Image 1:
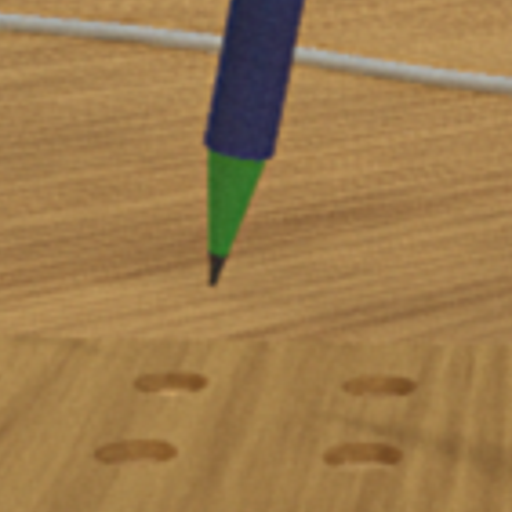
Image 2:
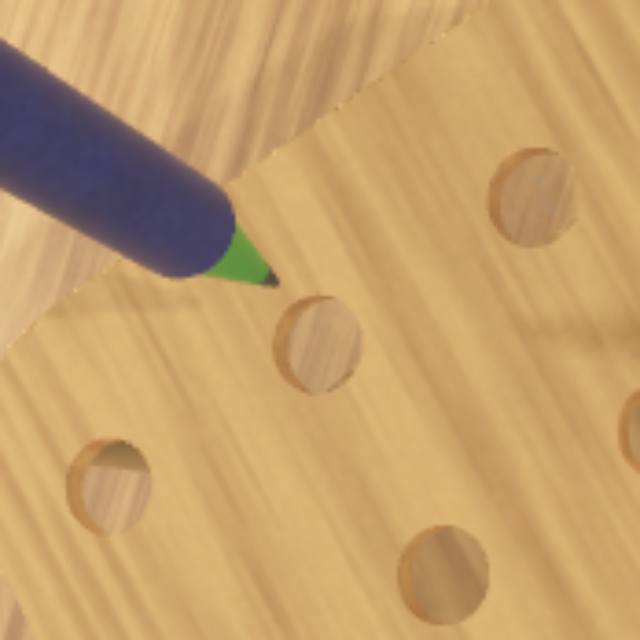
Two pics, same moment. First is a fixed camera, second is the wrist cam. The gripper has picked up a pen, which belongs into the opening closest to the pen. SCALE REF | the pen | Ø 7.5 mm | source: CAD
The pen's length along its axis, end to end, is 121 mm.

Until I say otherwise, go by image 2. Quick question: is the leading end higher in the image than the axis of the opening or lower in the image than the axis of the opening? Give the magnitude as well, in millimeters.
Higher, 4 mm

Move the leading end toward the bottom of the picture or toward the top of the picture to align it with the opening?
Down

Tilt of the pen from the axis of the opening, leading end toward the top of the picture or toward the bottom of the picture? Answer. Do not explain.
Down

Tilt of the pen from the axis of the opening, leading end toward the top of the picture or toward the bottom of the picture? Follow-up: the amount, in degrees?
Down, 7°

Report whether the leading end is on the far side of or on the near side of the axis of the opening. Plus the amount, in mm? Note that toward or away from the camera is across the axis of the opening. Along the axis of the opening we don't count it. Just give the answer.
Near side, 2 mm

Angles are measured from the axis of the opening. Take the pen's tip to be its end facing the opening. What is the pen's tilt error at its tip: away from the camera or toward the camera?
The tip is off by 8° away from the camera.

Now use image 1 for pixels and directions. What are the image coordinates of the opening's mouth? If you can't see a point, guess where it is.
[171, 383]

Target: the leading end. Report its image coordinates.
[212, 285]

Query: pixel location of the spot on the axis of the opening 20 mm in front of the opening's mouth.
[167, 199]

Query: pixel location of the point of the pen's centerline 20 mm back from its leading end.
[247, 104]

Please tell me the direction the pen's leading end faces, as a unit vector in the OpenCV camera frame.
[-0.25, 0.94, 0.24]

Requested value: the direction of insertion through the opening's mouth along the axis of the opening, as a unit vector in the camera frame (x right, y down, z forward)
[-0.05, 0.96, 0.26]

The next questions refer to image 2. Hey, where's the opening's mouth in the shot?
[317, 344]

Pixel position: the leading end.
[275, 282]

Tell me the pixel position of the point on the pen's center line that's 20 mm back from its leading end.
[146, 204]

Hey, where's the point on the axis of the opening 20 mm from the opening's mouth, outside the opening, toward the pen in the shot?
[156, 305]

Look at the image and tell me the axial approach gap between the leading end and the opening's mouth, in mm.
11 mm

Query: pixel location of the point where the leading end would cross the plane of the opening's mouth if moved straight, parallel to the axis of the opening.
[352, 305]

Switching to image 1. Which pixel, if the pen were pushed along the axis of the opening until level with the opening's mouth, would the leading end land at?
[213, 380]

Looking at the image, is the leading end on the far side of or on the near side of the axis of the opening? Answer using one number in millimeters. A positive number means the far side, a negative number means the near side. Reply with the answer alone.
0

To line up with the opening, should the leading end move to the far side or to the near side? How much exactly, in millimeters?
0 mm
